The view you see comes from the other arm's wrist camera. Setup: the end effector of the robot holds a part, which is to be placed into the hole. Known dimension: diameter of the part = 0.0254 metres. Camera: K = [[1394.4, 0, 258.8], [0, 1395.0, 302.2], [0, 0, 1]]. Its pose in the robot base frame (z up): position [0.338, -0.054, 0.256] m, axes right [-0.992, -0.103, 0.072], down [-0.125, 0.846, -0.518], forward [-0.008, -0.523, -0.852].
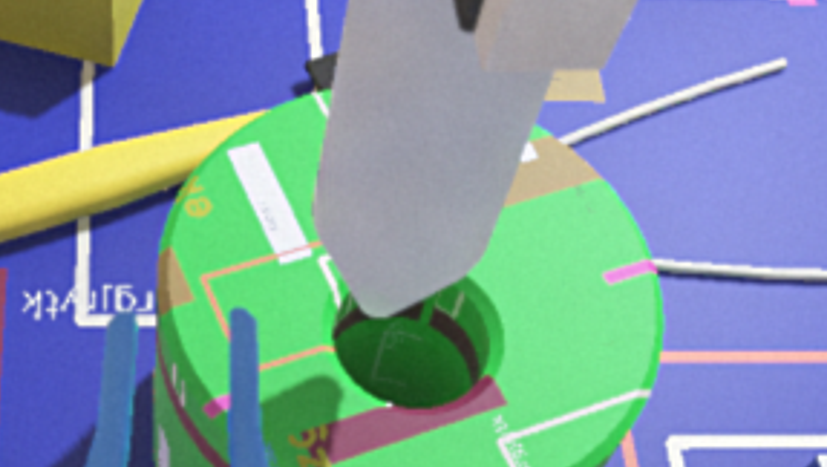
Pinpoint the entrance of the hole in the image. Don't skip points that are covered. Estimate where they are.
(413, 332)
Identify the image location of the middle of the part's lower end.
(378, 299)
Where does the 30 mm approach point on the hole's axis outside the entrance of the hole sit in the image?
(447, 227)
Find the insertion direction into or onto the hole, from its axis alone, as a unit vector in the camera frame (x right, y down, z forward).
[-0.07, 0.52, 0.85]
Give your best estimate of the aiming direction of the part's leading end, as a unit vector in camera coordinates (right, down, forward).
[-0.07, 0.52, 0.85]
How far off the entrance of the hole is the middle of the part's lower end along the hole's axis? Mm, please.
12.0 mm
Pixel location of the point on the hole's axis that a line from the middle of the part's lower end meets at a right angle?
(425, 293)
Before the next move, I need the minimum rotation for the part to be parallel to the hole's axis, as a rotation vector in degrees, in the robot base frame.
[0, 0, 0]
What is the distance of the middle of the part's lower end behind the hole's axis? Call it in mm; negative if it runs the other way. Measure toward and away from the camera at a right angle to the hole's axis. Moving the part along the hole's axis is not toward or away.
-3.7
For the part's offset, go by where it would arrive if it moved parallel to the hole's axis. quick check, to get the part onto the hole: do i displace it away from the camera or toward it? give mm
away from the camera, 3.7 mm
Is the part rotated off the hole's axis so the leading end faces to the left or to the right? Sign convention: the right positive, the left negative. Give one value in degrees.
0.0
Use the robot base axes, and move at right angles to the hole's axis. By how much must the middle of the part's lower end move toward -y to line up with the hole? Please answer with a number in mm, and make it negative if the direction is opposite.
2.3
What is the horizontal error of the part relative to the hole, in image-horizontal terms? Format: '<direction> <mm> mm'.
left 6.7 mm
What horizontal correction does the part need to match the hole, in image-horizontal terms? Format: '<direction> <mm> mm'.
right 6.7 mm
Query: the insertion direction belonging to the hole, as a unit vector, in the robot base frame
[0.00, 0.00, -1.00]
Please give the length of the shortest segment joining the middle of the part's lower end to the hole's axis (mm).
7.6
